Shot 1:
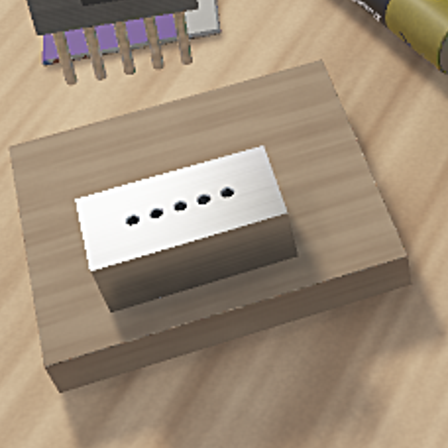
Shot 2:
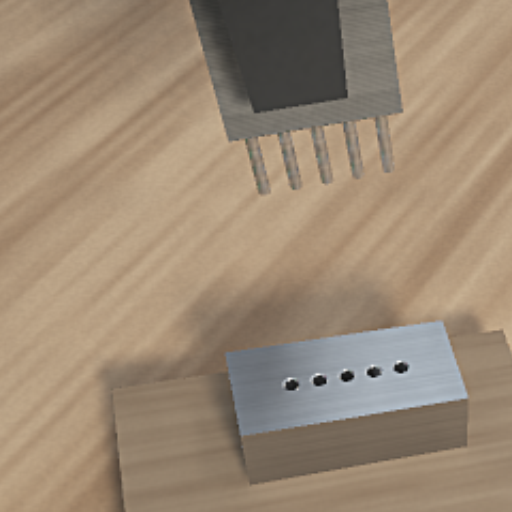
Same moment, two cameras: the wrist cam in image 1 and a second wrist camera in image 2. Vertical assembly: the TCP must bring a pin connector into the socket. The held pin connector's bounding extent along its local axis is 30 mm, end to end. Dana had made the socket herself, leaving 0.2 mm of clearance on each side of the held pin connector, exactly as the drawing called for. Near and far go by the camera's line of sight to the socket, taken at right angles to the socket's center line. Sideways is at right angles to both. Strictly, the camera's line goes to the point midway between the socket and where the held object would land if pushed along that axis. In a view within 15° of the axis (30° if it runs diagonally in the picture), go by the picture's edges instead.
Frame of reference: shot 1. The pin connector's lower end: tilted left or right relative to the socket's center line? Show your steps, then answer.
Lower end at (130, 71)
10 mm back along its center line: (114, 3)
If it were straight, that would be at (106, 4)
The difference has a component of 8.6 px right
At about 8.8 px/mm, that's 8.6 / 8.8 = 1.0 mm
Its upper end leans asin(1.0 / 10) = 6° that way, so its lower end points left
=> left
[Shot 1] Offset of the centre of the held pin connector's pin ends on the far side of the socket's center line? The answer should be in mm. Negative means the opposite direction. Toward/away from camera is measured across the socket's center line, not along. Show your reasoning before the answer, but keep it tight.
Shot 1: lower end at (130, 71), socket at (180, 206)
Shot 2: lower end at (327, 180), socket at (346, 375)
Let g be the gap along the axis, d the offset away from shot 1's camera, and s the offset to the right in shot 1
s ≈ -0.2 mm
In shot 1 it looks 17.3 mm out along the axis: 0.71 g + 0.71 d = 17.3
In shot 2 it looks 22.1 mm out along the axis: 0.68 g - 0.72 d - 0.13 s = 22.1
Solving: g = 28.3 mm, d = -3.9 mm
=> -3.9
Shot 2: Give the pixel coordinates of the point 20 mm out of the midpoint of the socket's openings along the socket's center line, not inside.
(337, 257)
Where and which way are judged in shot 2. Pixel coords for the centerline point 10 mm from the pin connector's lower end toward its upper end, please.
(312, 106)
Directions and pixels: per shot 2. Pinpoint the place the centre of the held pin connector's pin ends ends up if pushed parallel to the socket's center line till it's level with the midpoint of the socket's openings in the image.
(341, 354)
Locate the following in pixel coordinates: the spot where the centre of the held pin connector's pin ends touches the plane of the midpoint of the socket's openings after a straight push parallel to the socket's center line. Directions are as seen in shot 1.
(184, 224)
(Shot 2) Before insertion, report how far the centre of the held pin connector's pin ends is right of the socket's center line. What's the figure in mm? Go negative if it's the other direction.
-0.4
